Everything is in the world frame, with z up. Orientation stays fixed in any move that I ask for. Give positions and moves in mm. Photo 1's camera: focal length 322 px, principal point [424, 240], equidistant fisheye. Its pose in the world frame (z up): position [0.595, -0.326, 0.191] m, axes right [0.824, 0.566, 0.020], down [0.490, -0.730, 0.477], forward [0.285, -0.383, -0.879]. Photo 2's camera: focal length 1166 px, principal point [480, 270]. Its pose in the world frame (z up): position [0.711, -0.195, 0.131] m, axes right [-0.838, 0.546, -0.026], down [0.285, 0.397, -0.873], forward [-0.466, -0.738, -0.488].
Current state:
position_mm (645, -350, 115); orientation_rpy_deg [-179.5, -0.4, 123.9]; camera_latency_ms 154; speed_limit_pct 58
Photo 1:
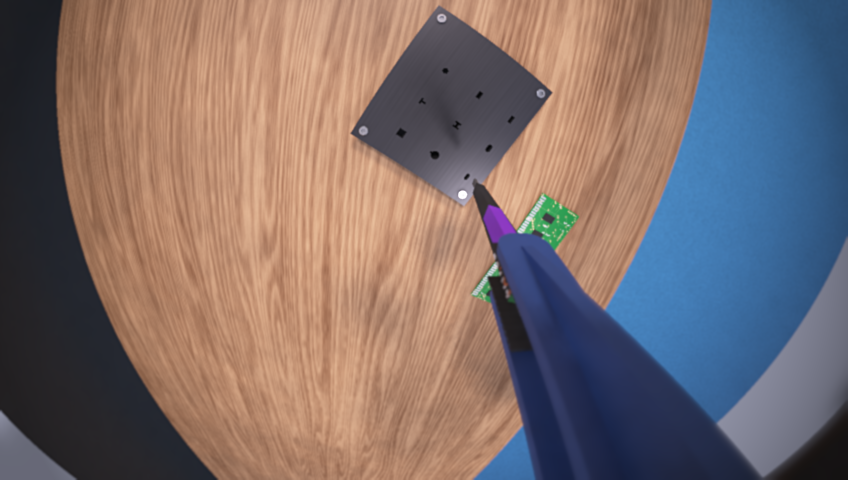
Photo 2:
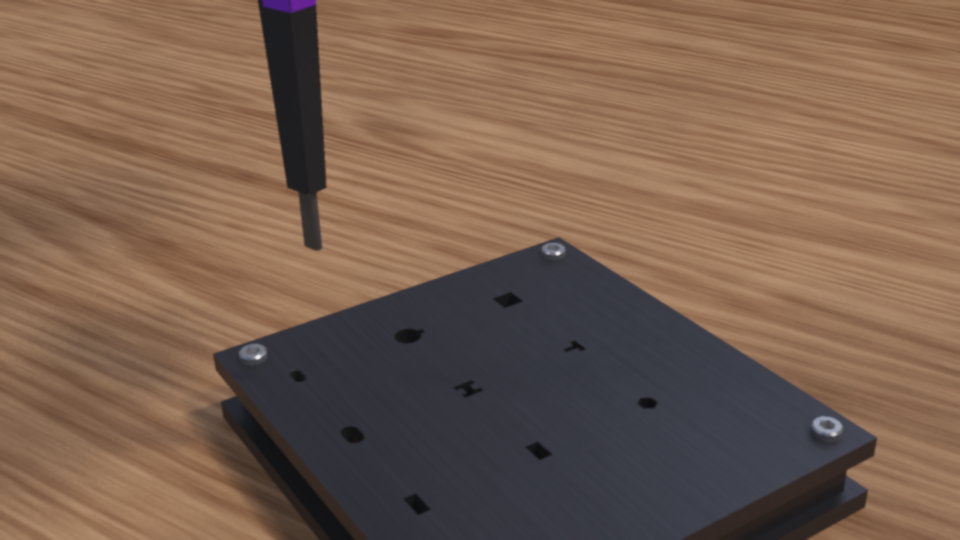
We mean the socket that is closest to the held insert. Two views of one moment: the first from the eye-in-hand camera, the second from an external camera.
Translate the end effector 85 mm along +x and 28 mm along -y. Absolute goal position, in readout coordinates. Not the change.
(730, -378, 115)
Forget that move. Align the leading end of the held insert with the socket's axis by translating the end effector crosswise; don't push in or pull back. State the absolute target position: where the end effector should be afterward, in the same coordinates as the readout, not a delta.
(649, -354, 115)
